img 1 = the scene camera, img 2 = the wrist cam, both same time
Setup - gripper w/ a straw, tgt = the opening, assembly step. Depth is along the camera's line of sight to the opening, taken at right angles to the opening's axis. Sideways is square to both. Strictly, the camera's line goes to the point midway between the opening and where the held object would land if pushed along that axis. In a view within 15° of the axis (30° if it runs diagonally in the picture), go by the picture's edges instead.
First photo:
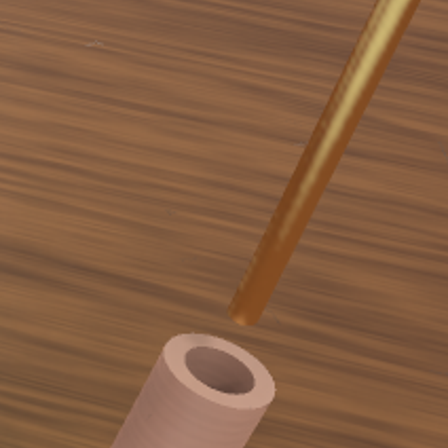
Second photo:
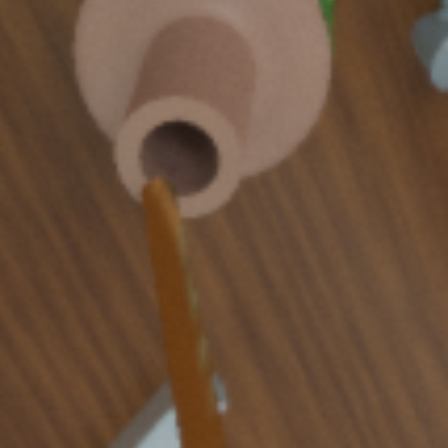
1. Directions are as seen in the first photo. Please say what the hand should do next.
Swing the straw's back end 2° right and 10° away from the camera, pivoting on its leading end. Then push it straight in.
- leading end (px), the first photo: (243, 314)
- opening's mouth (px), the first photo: (219, 370)
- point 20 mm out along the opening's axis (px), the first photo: (287, 250)
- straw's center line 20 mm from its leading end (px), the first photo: (300, 199)
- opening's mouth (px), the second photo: (179, 158)
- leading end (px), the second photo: (159, 195)
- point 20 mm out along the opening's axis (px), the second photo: (162, 228)
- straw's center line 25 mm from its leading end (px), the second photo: (176, 293)
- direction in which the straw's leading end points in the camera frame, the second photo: [-0.16, -0.57, 0.80]
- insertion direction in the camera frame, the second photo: [0.01, -0.57, 0.82]
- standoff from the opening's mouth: 8 mm
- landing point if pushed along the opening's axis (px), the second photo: (165, 168)
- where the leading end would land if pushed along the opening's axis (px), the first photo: (217, 360)
